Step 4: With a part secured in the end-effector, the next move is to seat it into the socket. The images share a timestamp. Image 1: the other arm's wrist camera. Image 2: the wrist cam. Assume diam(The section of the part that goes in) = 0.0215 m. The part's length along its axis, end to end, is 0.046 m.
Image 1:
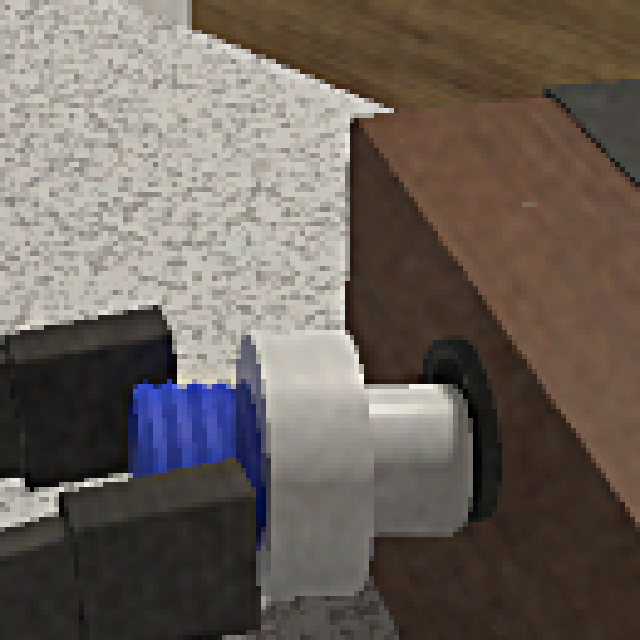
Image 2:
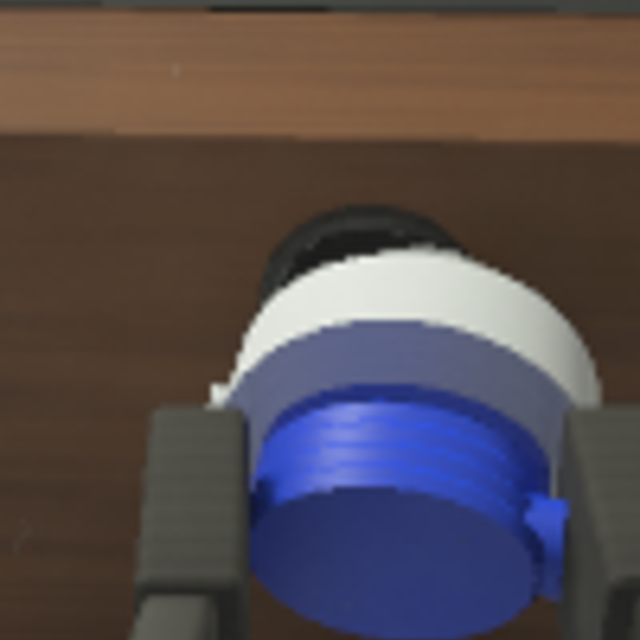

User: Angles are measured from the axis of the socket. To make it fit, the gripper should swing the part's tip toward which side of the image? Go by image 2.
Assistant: Left

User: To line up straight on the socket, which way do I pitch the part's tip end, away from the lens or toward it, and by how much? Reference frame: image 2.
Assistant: Toward the lens, 4°

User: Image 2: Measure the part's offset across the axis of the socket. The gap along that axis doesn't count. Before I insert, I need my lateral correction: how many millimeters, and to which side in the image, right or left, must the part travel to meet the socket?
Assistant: 6.9 mm, left
